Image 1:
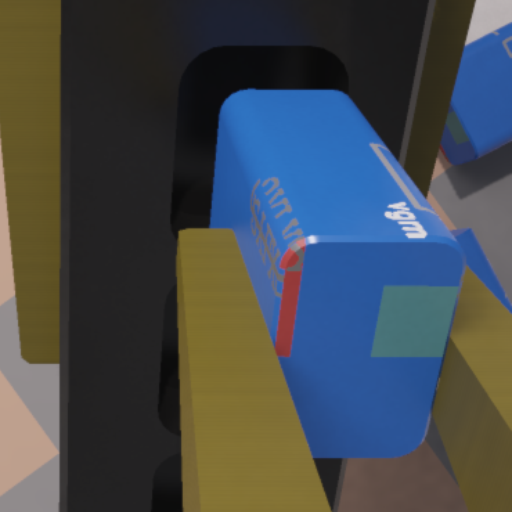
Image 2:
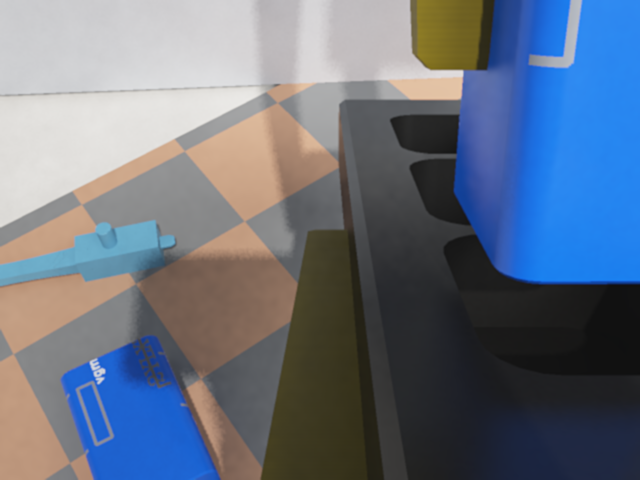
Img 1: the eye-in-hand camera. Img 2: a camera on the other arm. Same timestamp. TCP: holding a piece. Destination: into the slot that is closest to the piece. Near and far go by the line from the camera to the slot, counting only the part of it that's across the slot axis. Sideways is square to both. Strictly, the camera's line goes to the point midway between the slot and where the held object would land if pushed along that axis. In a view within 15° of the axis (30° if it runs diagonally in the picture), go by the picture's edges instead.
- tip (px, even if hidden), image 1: [278, 182]
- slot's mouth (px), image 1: [256, 156]
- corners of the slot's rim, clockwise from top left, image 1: [181, 45], [355, 46], [322, 256], [167, 255]
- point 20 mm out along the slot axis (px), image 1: [283, 220]
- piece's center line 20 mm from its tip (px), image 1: [309, 251]
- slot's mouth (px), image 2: [568, 290]
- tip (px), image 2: [556, 228]
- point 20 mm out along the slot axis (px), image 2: [596, 105]
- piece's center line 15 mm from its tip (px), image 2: [576, 85]
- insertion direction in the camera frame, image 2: [0.00, 0.93, 0.38]
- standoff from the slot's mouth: 6.9 mm
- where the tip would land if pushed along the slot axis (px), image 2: [548, 287]
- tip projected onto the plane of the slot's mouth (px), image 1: [269, 162]
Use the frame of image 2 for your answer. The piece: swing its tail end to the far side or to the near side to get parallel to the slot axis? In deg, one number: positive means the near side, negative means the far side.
-1
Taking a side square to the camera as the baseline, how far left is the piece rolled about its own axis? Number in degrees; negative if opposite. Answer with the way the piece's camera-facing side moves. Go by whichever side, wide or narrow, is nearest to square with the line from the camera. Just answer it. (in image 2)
-20
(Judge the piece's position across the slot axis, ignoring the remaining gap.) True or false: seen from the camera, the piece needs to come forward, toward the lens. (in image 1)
True
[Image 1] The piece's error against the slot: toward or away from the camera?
Away
